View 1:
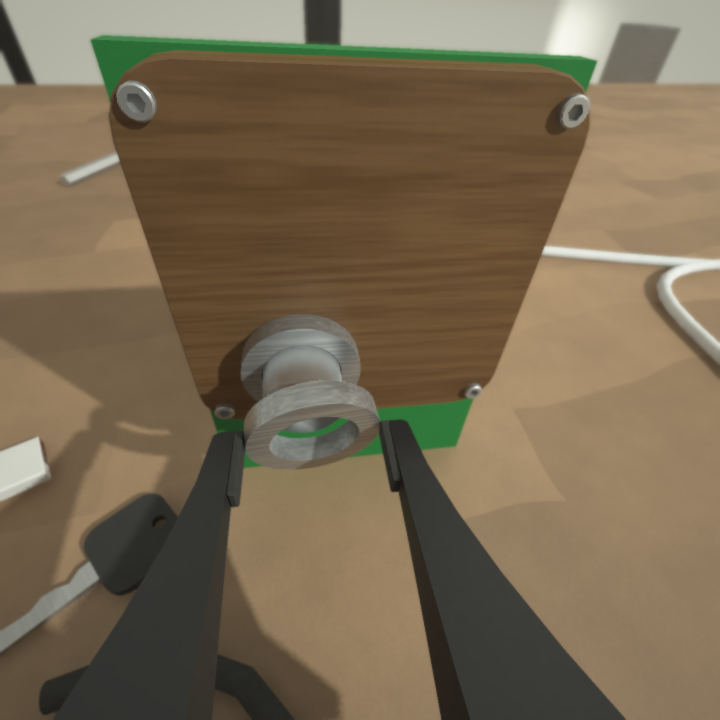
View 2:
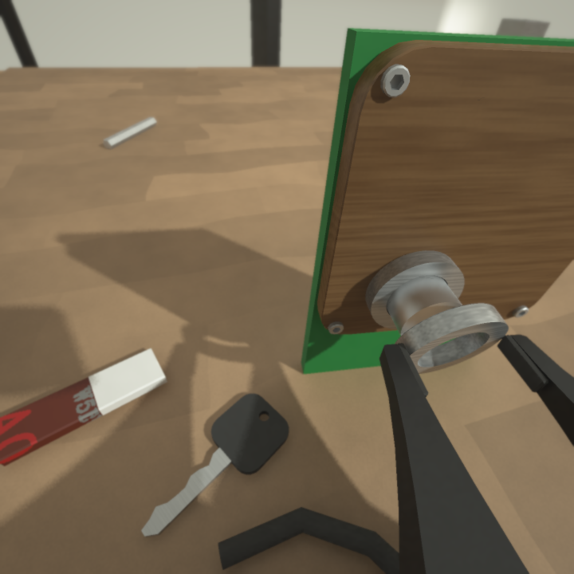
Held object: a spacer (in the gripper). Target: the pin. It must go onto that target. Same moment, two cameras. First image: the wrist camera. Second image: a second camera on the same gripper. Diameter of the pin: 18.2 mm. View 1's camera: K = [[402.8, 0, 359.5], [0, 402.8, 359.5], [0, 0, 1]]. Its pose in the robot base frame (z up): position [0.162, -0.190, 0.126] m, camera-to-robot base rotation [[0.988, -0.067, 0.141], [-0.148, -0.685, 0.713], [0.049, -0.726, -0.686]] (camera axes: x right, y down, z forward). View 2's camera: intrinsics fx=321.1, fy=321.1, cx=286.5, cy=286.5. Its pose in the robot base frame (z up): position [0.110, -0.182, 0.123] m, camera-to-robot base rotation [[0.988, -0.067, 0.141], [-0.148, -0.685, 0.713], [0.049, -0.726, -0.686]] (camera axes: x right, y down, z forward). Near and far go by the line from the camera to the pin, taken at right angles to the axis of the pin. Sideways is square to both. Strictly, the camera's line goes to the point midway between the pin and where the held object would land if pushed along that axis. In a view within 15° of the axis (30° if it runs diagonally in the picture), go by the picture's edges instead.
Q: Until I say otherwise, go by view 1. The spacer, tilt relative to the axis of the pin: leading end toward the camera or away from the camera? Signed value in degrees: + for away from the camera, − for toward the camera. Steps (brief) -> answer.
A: Leading end at (311, 417)
10 mm back along its center line: (319, 460)
If it were straight, that would be at (314, 457)
The difference has a component of 4.5 px away from the camera
At about 2.79 px/mm, that's 4.5 / 2.79 = 1.6 mm
Its rear end leans asin(1.6 / 10) = 9° that way, so its leading end points toward the camera
=> -9
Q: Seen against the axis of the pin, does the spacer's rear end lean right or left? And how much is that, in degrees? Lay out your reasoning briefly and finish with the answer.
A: Leading end at (311, 417)
10 mm back along its center line: (319, 460)
If it were straight, that would be at (314, 457)
The difference has a component of 4.5 px right
At about 5.04 px/mm, that's 4.5 / 5.04 = 0.9 mm
Its rear end leans asin(0.9 / 10) = 5° that way, so its leading end points left
=> Right, 5 deg
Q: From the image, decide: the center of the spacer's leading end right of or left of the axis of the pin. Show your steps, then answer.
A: Leading end at (311, 417), pin at (304, 407)
Gap along the axis ≈ 2.7 mm
Pushed straight on, it lands at (310, 407)
Its miss has a component of 6.2 px right
Scale that way ≈ 4.58 px/mm
Offset = 6.2 / 4.58 = 1.4 mm
=> Right
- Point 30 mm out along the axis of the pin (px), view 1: (313, 545)
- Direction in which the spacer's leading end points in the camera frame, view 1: [-0.23, -0.78, 0.58]
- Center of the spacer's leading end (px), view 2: (442, 332)
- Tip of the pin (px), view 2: (433, 324)
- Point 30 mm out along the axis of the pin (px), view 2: (500, 435)
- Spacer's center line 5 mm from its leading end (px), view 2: (451, 349)
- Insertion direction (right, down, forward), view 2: [-0.15, -0.68, 0.71]
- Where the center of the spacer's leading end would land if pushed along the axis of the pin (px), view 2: (437, 325)
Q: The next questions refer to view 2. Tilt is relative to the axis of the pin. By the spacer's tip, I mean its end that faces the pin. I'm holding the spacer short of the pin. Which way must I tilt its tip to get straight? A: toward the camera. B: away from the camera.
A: B
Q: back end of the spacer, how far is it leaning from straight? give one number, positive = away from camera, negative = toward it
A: +10°
